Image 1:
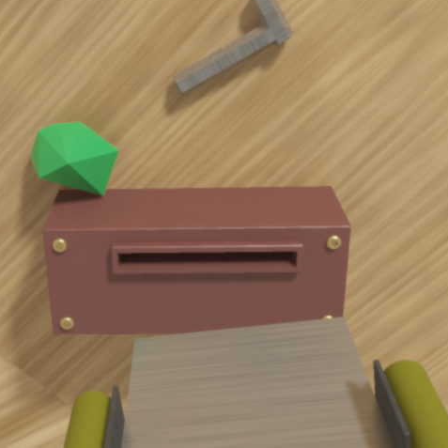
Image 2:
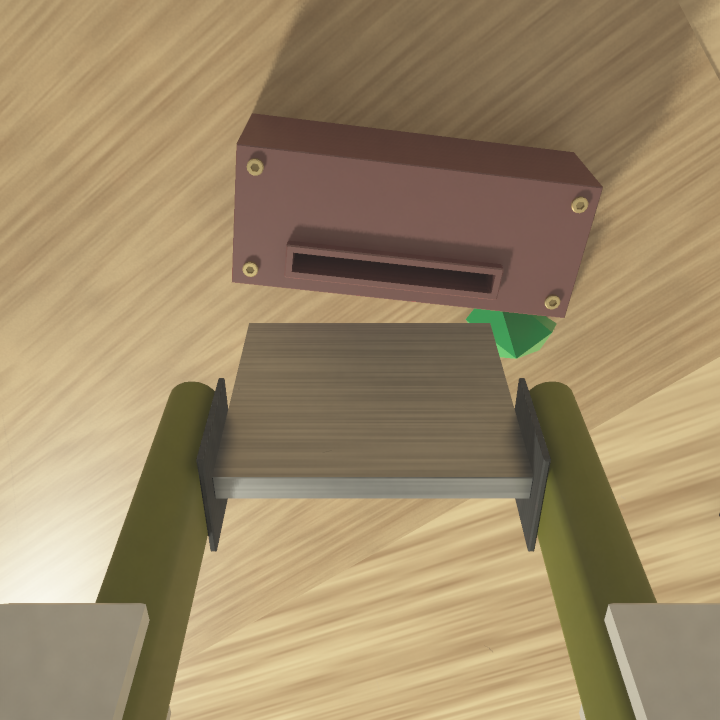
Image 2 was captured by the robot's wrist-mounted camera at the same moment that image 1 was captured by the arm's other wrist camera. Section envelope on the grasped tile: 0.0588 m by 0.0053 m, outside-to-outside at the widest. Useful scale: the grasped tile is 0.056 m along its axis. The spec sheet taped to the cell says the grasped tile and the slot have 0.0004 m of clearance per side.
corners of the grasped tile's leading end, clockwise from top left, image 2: (249, 322), (490, 322), (488, 341), (250, 341)
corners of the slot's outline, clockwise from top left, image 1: (117, 253), (297, 251), (296, 267), (118, 269)
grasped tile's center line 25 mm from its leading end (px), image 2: (370, 391)
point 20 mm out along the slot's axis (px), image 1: (209, 291)
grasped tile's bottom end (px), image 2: (369, 331)
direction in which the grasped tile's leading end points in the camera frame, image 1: [0.03, -0.37, 0.93]
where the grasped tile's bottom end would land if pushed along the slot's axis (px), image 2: (368, 264)
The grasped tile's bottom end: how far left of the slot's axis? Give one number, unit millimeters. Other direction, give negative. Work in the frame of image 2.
7
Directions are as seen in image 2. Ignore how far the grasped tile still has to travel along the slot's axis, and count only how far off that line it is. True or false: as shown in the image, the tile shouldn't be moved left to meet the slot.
True
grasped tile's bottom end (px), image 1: (239, 335)
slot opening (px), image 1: (207, 260)
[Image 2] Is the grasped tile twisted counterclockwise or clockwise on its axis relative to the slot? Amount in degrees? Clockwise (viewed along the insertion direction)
7° counterclockwise
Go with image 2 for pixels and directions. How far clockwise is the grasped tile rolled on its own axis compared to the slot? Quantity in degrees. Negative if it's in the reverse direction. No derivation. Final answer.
-7
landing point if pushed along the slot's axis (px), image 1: (230, 265)
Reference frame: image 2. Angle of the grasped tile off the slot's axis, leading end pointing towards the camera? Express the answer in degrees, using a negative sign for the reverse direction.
2
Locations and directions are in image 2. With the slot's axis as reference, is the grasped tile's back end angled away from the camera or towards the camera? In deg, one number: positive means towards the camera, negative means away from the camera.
-2
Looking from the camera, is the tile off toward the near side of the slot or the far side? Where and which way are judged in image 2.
Near side
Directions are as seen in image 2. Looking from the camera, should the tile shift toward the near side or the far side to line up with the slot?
Far side
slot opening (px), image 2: (393, 273)
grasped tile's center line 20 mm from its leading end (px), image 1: (244, 378)
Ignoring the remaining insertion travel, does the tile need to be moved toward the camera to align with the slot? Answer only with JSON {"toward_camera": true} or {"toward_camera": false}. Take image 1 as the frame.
{"toward_camera": true}
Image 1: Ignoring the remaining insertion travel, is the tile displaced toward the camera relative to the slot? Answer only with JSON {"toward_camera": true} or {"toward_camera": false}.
{"toward_camera": false}
